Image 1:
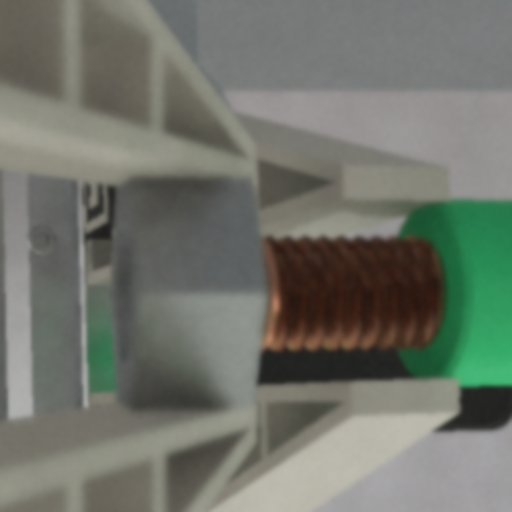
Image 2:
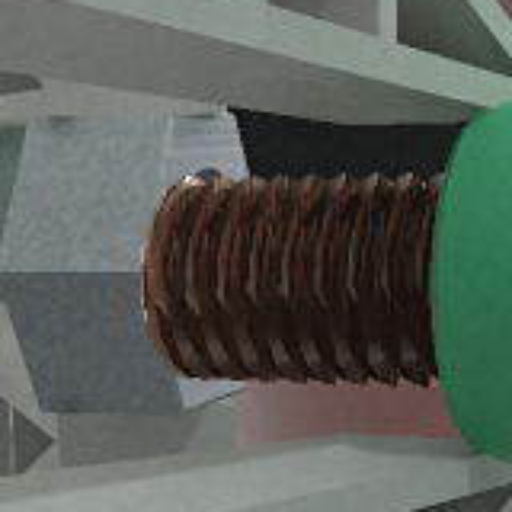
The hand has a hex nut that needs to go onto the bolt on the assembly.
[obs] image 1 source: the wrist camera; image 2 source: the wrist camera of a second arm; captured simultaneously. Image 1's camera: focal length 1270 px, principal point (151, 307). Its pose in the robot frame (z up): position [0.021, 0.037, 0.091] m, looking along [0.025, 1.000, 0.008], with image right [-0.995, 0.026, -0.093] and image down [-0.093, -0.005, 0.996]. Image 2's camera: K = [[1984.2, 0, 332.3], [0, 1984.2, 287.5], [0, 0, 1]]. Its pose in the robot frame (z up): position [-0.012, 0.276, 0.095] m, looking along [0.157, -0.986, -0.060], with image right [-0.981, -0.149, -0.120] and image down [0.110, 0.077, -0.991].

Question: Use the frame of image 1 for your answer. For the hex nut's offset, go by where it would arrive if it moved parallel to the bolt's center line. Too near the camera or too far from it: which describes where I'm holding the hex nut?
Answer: Too near the camera.

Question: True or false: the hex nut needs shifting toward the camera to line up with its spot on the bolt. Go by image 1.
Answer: False

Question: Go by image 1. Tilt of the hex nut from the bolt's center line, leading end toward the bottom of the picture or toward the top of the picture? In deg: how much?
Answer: 0°

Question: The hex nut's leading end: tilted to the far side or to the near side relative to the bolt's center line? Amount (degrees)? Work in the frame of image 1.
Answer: 5° to the near side

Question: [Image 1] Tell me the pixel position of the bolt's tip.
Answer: (253, 293)

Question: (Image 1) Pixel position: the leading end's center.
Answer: (239, 293)

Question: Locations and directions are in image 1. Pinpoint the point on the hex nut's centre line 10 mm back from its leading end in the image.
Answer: (125, 293)

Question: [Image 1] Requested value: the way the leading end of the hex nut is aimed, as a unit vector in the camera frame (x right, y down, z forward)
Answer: [0.99, 0.00, 0.14]

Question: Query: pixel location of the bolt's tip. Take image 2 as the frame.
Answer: (185, 278)

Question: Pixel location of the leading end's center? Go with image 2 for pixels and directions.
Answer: (211, 259)

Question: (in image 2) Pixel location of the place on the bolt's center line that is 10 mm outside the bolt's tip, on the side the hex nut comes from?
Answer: (36, 277)

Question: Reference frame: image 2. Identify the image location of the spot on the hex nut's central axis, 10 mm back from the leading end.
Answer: (74, 260)

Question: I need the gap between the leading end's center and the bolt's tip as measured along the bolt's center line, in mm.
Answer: 6.3

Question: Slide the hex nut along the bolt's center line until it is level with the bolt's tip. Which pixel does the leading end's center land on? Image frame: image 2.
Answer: (297, 259)

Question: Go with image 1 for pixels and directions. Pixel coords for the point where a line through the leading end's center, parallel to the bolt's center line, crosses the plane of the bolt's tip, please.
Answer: (308, 293)

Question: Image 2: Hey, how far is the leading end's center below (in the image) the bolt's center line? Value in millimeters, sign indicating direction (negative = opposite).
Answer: -1.2
